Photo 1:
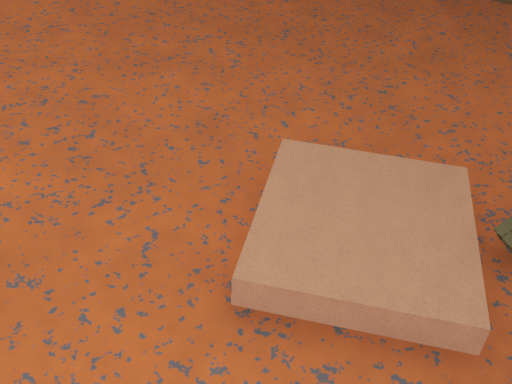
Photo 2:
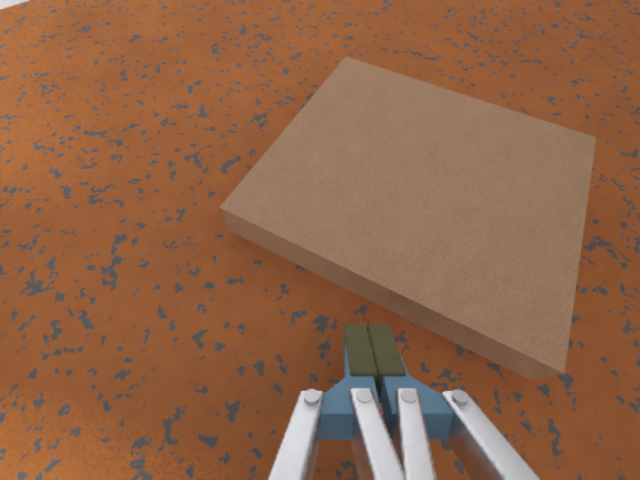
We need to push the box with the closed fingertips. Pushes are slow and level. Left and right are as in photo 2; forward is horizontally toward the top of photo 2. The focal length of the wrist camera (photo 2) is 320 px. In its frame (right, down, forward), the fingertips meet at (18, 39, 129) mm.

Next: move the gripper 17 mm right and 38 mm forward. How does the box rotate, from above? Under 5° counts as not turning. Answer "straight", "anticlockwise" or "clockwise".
straight
